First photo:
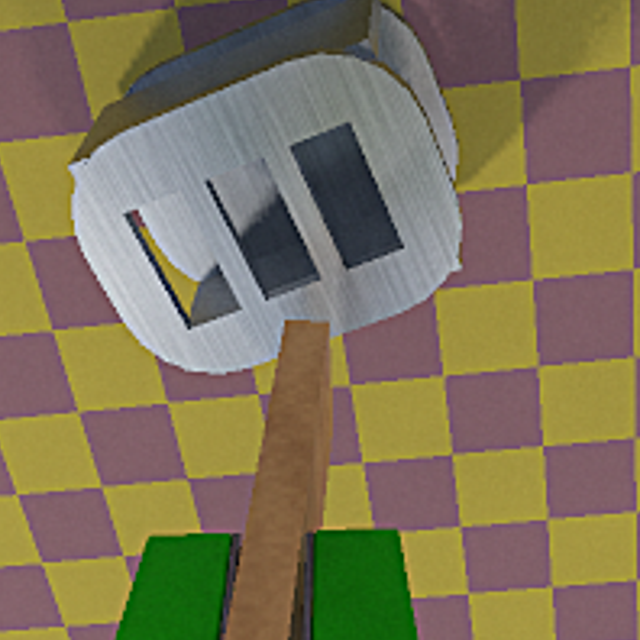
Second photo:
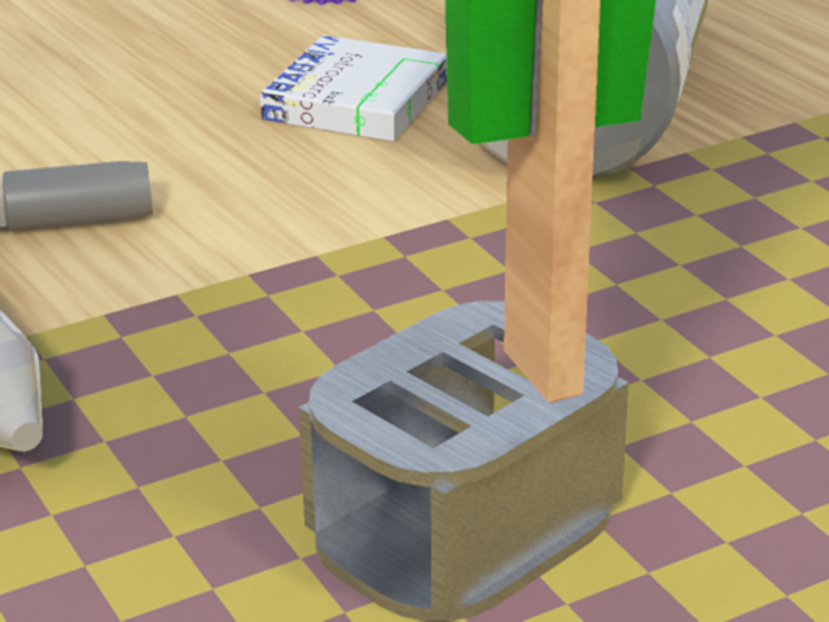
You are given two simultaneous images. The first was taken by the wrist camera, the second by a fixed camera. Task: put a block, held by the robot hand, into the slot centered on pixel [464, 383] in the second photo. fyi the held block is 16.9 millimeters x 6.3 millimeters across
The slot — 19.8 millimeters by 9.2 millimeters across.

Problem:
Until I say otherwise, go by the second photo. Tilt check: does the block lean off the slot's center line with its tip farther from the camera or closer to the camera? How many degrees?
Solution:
0°

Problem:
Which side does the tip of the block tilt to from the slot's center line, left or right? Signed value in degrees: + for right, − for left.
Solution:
0

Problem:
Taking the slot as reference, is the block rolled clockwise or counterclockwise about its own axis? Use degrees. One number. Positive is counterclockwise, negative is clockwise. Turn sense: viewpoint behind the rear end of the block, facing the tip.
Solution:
-22

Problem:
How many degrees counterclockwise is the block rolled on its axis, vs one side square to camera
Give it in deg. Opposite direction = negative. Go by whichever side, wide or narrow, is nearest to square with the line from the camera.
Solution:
27

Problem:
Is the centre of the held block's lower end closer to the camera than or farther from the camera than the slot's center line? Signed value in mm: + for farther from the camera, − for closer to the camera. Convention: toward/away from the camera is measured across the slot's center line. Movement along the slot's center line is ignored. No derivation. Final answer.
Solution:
-13

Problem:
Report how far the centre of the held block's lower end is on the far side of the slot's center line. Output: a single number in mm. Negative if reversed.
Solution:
-13

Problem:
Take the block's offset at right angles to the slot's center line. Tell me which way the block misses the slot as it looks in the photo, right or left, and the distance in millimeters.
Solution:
Right, 13 millimeters
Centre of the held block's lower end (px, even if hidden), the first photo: (310, 370)
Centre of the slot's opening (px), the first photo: (264, 231)
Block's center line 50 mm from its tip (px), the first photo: (278, 589)
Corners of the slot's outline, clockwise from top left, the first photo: (204, 180), (263, 156), (322, 279), (265, 300)
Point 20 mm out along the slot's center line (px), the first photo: (249, 293)
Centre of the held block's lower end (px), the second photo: (542, 376)
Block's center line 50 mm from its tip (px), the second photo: (550, 99)
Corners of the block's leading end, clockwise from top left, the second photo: (510, 356), (535, 350), (575, 396), (550, 402)
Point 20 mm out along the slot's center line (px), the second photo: (465, 284)
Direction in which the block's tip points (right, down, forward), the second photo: [0.01, 0.85, 0.52]
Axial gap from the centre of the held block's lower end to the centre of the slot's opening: 10 mm
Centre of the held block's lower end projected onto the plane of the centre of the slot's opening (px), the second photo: (541, 426)
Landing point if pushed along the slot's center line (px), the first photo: (315, 337)
